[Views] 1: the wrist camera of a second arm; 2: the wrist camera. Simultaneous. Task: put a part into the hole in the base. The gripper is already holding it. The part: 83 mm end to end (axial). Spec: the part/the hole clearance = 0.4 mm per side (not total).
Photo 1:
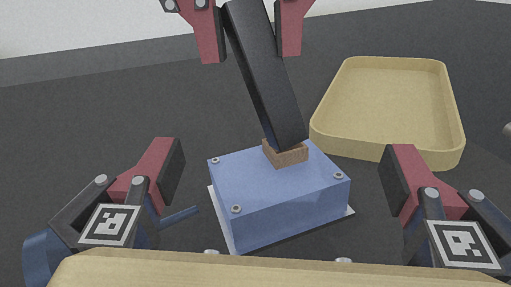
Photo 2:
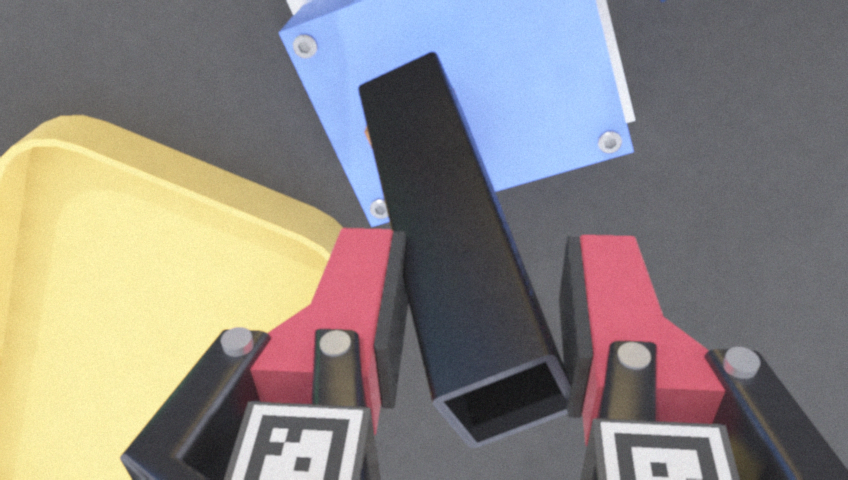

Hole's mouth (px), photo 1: [284, 142]
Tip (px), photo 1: [288, 141]
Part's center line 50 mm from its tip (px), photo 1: [259, 62]
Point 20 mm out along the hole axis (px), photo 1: [283, 117]
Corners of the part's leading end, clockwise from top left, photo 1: [268, 145], [295, 132], [310, 137], [280, 152]
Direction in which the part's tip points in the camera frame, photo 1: [0.36, 0.89, 0.29]
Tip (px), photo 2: [411, 100]
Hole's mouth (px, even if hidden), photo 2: [423, 159]
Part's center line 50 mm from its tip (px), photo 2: [461, 253]
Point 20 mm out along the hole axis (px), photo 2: [416, 195]
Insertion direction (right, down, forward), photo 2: [0.09, -0.54, 0.84]
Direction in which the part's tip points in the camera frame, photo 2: [-0.20, -0.71, 0.67]
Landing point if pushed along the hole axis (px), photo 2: [418, 76]
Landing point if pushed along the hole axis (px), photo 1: [289, 162]
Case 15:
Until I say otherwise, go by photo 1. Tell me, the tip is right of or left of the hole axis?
Right
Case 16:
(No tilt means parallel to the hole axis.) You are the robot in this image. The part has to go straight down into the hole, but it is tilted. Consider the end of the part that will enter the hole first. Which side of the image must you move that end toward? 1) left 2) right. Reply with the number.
1
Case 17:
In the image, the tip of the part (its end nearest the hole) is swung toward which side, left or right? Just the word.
right
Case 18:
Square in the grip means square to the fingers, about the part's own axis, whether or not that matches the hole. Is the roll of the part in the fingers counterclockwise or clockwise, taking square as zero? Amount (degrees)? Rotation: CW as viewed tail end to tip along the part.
Counterclockwise, 19°
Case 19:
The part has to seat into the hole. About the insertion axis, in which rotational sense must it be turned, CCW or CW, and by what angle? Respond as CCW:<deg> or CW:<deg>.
CW:2
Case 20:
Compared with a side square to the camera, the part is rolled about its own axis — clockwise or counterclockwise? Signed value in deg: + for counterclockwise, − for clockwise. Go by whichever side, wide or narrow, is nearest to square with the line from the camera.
+18
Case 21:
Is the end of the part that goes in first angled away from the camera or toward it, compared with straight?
toward
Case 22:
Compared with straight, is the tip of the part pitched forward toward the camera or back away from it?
The tip is pitched forward toward the camera.
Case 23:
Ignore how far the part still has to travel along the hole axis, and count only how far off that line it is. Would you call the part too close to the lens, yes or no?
Yes
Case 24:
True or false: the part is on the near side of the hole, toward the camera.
True
